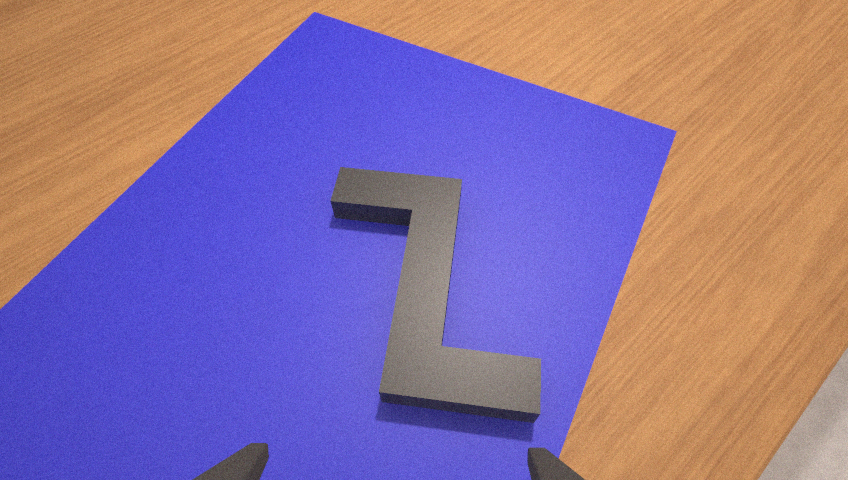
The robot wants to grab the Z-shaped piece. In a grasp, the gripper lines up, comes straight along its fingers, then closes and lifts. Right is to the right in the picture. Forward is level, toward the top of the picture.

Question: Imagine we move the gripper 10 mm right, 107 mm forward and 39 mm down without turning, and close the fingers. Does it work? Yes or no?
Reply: No

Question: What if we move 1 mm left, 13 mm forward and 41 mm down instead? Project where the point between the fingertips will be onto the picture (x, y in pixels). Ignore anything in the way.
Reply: (401, 436)

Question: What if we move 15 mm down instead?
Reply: (400, 461)

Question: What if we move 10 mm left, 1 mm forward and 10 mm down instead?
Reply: (368, 453)

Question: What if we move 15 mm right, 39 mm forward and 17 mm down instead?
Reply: (445, 346)

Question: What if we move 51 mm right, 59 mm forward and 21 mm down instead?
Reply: (536, 300)

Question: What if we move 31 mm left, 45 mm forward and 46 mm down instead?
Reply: (330, 358)
